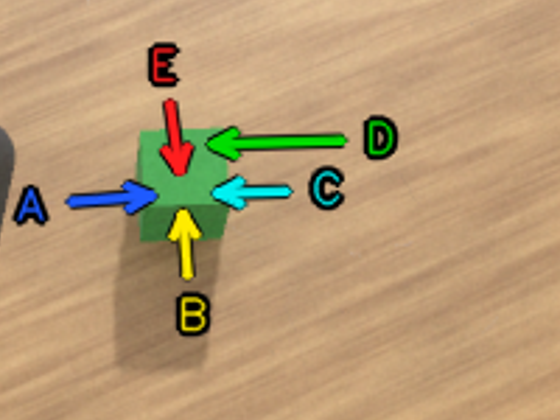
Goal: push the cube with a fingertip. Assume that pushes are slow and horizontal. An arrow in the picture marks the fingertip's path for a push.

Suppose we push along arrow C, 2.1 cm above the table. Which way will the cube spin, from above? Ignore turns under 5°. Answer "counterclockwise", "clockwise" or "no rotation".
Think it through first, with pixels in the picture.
The push goes from (286, 191) to (218, 193).
In the picture, it goes mostly left.
The center of mass is at (181, 185). Projected to the push's height, it's at (183, 173).
The push's line passes below the center of mass.
Pushing left, below the center of mass, turns it clockwise.
Answer: clockwise
